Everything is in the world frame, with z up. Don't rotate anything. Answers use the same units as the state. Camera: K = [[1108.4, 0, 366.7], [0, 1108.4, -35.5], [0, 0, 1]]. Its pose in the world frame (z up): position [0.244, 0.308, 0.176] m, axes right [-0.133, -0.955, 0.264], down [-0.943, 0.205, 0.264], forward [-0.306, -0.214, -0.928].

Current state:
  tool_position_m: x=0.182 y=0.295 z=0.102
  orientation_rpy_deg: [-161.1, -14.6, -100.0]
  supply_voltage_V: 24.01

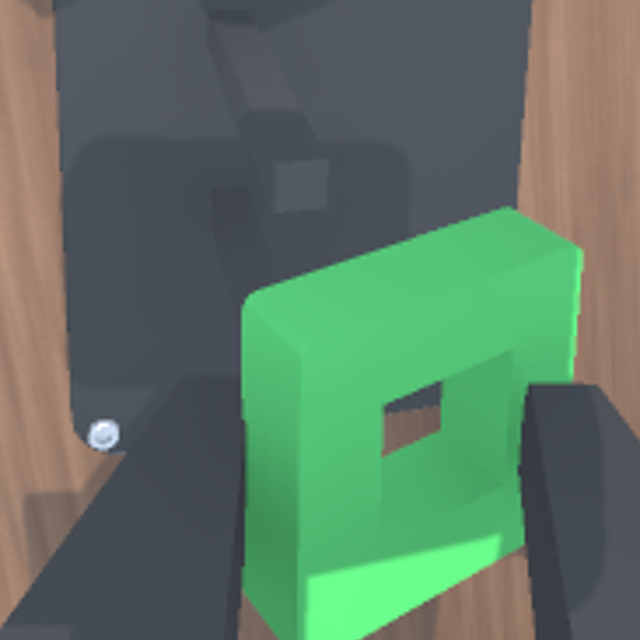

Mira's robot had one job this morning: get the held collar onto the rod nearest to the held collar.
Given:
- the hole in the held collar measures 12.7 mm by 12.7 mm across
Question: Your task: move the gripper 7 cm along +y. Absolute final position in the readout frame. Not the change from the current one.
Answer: x=0.182 y=0.365 z=0.102

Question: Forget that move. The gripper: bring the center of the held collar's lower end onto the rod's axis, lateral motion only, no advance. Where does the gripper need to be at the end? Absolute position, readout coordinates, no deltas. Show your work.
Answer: Now at x=0.182 y=0.295 z=0.102
Move by x=-0.001 y=-0.001 z=0.000
x: 0.182 - 0.001 = 0.181
y: 0.295 - 0.001 = 0.294
z: 0.102 + 0.000 = 0.102
So: x=0.181 y=0.294 z=0.102
